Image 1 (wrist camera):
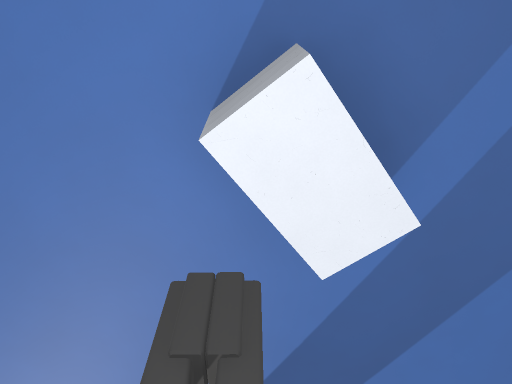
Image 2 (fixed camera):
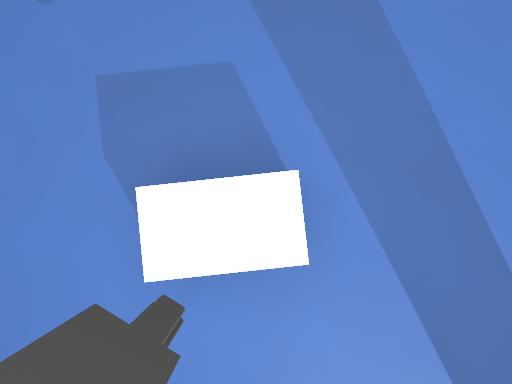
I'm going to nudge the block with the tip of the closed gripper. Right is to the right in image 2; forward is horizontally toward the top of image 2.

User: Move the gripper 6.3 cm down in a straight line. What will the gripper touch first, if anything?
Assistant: The block
